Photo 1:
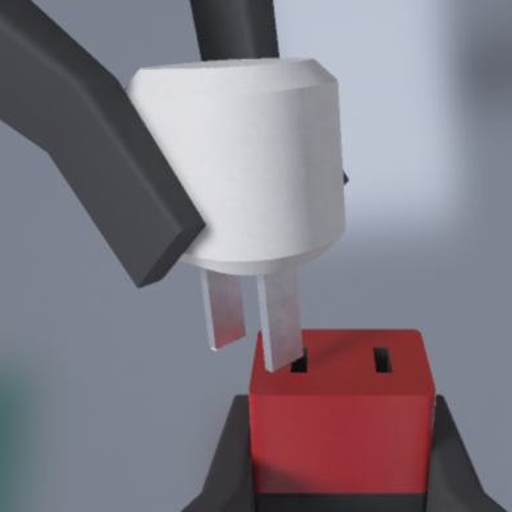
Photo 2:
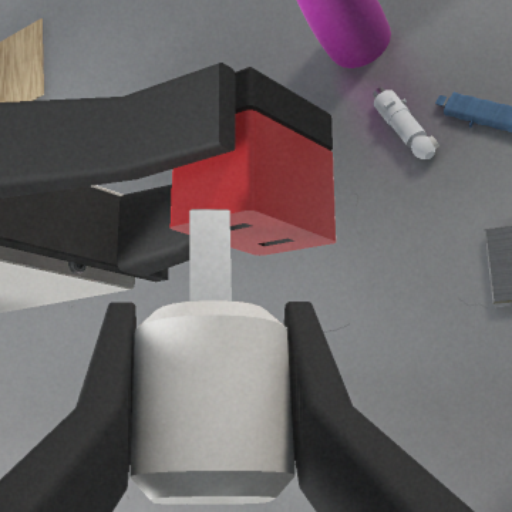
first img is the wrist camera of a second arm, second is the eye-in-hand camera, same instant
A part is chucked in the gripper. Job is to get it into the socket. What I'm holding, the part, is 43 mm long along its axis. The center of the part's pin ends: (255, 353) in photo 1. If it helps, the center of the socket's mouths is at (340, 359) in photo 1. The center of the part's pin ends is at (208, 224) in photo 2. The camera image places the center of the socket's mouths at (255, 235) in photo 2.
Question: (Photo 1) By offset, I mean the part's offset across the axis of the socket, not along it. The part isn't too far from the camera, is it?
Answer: Yes, it is.
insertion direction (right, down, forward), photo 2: [0.02, -0.94, 0.34]
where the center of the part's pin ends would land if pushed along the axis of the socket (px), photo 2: (209, 219)
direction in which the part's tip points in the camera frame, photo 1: [0.06, 0.95, 0.32]

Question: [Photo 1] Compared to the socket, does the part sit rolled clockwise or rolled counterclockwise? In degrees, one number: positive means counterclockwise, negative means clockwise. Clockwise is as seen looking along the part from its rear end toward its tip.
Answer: -42.0

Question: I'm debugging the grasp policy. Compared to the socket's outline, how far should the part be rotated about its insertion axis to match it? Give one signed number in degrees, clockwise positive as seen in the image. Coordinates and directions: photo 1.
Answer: -42.0°

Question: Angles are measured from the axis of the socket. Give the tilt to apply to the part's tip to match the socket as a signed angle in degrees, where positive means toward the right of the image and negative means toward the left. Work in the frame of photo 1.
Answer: -3.4°

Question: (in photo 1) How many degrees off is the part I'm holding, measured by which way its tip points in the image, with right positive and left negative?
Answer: 3.4°
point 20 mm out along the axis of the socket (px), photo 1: (342, 238)
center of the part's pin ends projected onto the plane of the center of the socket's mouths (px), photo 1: (255, 359)
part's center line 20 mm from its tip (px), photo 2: (210, 343)

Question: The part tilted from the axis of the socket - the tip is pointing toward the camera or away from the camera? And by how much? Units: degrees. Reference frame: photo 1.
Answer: 5.7 degrees toward

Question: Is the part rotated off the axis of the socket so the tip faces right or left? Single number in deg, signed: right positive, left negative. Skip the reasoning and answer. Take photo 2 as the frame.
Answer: -2.0

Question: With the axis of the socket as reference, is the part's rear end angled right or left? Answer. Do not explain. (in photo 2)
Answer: right
